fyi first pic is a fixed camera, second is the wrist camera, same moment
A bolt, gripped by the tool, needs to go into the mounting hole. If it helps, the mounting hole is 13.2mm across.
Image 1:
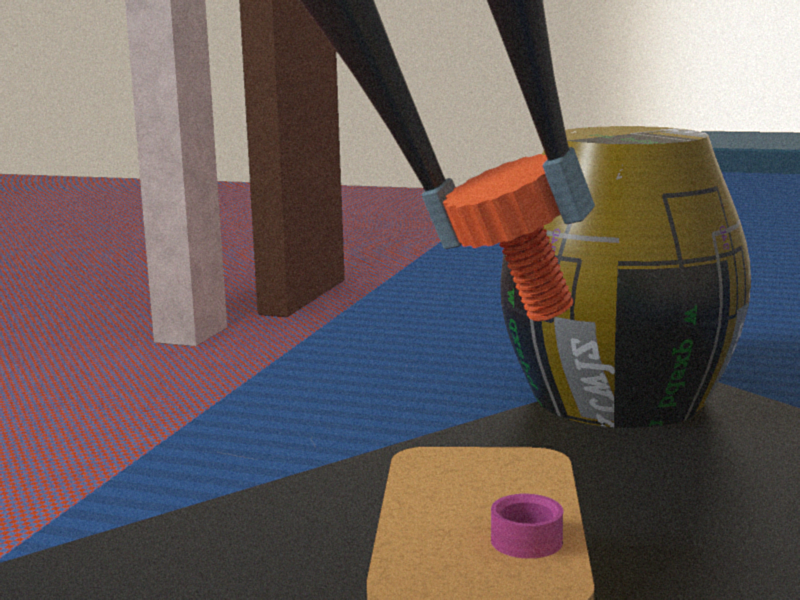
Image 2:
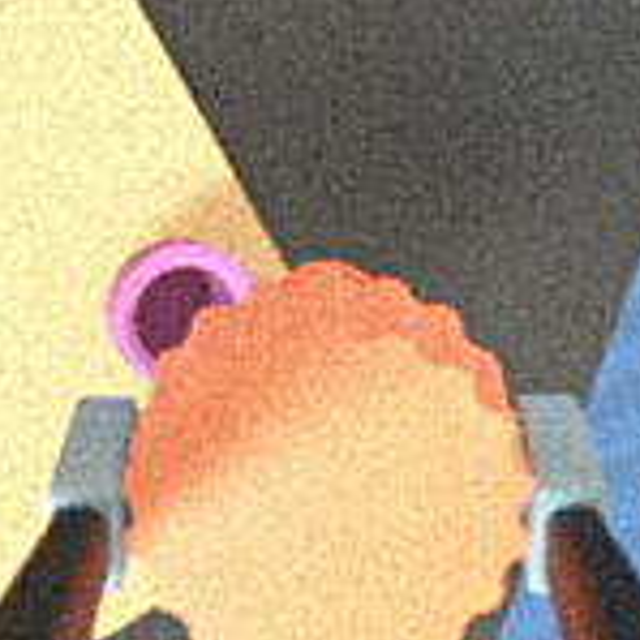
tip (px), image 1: (551, 309)
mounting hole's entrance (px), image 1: (527, 509)
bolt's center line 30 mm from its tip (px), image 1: (507, 199)
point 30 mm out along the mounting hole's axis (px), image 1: (528, 398)
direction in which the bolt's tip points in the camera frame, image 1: [0.38, 0.87, 0.31]
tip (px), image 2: (326, 320)
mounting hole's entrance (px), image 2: (189, 319)
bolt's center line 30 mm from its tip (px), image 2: (326, 479)
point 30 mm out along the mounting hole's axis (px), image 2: (244, 357)
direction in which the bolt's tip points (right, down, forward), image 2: [0.00, -0.46, 0.89]
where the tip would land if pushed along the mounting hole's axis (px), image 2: (210, 265)
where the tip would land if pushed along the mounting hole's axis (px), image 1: (548, 501)
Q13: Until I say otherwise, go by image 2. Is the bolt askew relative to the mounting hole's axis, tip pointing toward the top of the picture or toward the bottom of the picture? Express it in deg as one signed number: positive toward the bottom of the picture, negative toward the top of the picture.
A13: -15
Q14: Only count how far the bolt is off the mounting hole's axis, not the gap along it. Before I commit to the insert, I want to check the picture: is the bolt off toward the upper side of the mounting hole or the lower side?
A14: It's off toward the upper side in the picture.
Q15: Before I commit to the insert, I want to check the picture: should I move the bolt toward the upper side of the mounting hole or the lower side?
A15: Move it toward the lower side in the picture.
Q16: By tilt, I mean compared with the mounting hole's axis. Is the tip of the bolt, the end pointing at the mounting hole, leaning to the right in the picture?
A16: Yes
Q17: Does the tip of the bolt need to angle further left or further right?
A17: Further left
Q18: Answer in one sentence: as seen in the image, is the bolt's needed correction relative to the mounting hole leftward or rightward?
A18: Its needed correction is leftward.
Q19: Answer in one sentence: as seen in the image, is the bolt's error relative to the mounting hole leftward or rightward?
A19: Its error is rightward.
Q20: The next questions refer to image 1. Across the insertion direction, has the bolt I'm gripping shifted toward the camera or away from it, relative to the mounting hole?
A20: It has shifted away from the camera.
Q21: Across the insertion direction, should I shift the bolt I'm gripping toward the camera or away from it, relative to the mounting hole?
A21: I should shift it toward the camera.
